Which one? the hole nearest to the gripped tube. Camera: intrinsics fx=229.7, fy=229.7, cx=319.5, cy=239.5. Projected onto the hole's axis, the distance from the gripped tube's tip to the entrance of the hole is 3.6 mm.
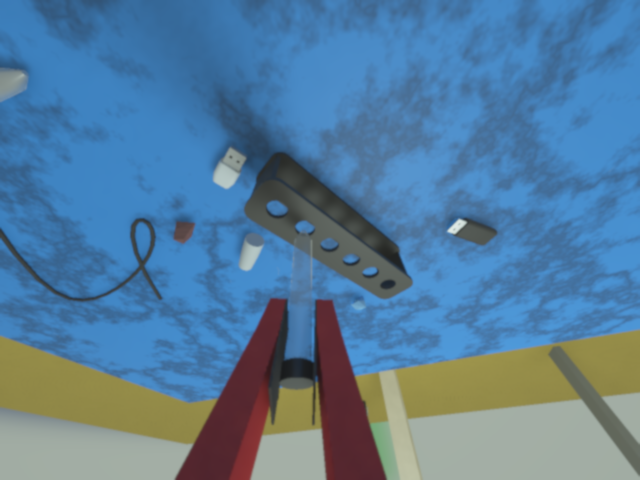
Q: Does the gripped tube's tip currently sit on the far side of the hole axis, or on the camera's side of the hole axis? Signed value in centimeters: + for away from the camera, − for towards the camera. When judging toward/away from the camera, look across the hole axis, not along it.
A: -0.07
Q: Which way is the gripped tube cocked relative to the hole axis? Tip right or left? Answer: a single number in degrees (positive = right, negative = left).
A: 0.0
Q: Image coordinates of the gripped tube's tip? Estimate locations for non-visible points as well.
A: (303, 231)
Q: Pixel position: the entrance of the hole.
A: (305, 229)
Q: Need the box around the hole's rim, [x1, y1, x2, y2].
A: [295, 220, 315, 236]
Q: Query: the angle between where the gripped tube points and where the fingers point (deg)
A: 17.4°
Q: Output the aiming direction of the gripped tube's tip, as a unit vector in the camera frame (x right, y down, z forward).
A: [-0.02, -0.66, 0.75]
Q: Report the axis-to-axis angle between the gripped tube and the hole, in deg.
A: 0.0°
